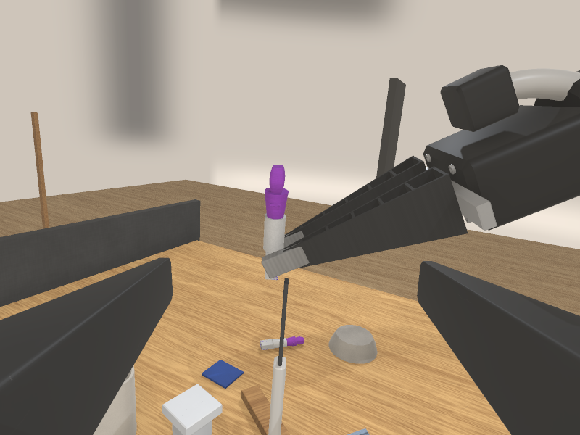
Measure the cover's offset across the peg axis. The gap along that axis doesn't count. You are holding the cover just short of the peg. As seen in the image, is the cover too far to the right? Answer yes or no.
No
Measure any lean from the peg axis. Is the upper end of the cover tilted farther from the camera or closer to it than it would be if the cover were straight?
closer
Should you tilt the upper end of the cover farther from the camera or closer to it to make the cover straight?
farther
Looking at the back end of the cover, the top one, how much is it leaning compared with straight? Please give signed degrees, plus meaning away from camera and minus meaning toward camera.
-7°
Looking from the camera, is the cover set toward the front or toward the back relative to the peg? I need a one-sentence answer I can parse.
It is set toward the back.
